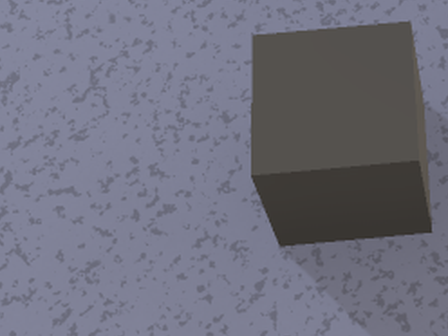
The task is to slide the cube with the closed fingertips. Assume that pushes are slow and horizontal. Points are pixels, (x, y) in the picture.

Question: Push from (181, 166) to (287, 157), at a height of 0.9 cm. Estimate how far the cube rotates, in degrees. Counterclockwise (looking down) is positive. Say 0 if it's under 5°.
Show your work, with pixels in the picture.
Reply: In the picture, it goes mostly right.
The center of mass is at (344, 135). Projected to the push's height, it's at (348, 151).
The push's line passes through the center of mass.
Pushing right, through the center of mass, slides it with almost no turn.
Answer: 0
